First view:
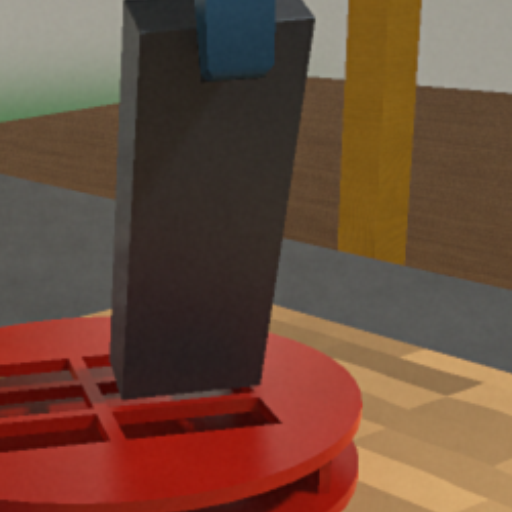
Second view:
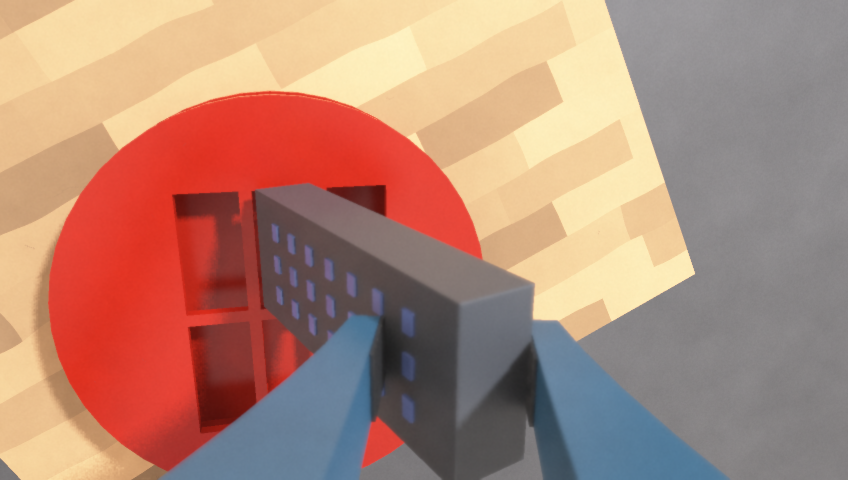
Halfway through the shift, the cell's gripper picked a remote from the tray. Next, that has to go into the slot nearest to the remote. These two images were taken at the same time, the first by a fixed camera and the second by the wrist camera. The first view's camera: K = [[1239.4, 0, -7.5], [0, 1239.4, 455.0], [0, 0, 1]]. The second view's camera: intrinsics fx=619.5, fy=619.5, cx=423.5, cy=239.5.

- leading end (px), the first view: (183, 373)
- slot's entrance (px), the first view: (173, 387)
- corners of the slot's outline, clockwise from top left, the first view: (95, 382), (234, 368), (255, 392), (108, 407)
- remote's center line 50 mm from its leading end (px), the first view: (198, 220)
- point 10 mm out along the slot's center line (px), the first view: (173, 353)
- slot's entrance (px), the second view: (286, 249)
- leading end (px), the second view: (285, 244)
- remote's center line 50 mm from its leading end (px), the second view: (358, 294)
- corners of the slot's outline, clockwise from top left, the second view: (251, 190), (314, 188), (319, 304), (260, 309)
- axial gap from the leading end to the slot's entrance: 3.8 mm
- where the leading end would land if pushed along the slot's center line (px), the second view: (285, 241)
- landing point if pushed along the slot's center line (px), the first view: (183, 386)
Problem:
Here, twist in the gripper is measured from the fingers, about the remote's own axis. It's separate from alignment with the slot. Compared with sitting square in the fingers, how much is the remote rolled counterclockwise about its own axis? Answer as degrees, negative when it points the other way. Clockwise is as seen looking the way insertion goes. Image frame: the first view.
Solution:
0
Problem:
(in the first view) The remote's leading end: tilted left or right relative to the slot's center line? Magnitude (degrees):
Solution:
left, 4°
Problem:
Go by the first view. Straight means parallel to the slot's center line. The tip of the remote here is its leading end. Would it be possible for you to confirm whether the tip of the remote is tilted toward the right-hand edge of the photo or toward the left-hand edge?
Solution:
It is tilted toward the left-hand edge.
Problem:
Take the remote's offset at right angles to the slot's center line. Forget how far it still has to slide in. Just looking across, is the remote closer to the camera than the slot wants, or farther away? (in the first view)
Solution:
farther away
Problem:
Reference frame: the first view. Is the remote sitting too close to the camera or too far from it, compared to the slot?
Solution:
Too far
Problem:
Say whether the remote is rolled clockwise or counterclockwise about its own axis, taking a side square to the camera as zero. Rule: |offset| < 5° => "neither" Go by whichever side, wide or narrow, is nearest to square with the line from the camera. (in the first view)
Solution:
counterclockwise
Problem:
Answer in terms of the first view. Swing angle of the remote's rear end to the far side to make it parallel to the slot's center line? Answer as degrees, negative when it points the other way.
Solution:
20
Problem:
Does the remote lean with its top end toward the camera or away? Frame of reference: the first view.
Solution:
toward
